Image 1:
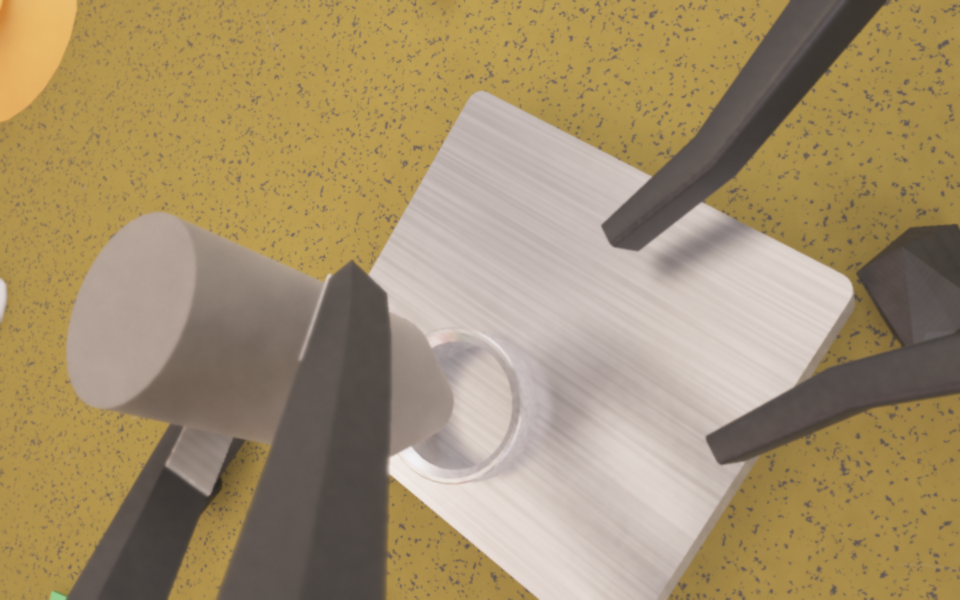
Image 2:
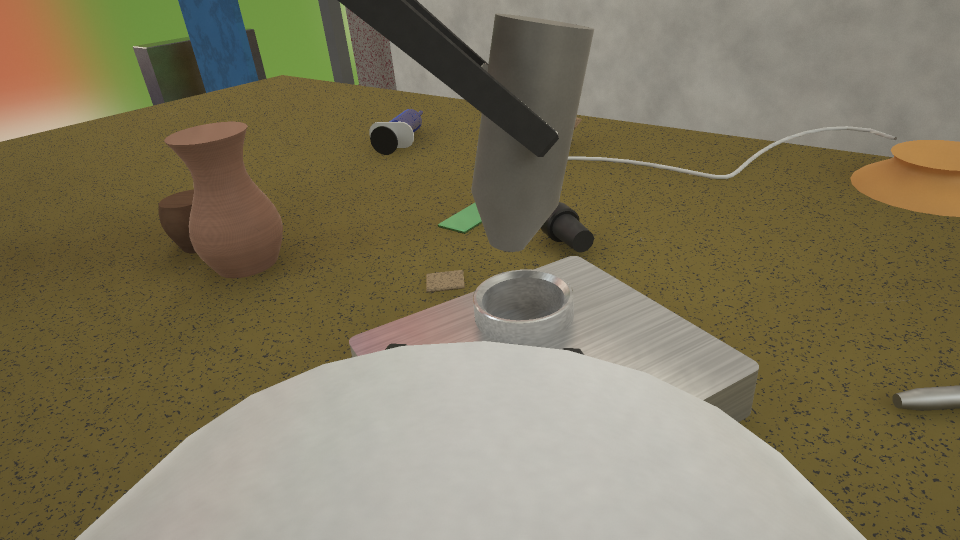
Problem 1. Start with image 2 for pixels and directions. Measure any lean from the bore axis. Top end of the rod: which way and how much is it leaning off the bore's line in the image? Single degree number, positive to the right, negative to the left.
12.6°
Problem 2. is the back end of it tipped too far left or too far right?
right
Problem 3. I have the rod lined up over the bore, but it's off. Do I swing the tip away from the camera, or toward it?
Away from the camera.
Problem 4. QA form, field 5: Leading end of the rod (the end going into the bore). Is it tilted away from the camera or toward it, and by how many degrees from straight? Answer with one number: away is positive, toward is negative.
-3.7°
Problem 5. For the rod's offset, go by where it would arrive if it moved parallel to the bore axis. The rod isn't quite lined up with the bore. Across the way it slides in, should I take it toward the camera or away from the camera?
away
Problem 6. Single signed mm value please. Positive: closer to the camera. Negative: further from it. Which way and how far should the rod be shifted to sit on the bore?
-7
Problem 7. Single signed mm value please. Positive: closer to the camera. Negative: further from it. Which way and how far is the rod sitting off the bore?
7
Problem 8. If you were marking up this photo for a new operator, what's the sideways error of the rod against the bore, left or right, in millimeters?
Left, 5 mm
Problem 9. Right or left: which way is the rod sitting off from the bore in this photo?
left
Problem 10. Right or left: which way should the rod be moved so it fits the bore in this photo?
right
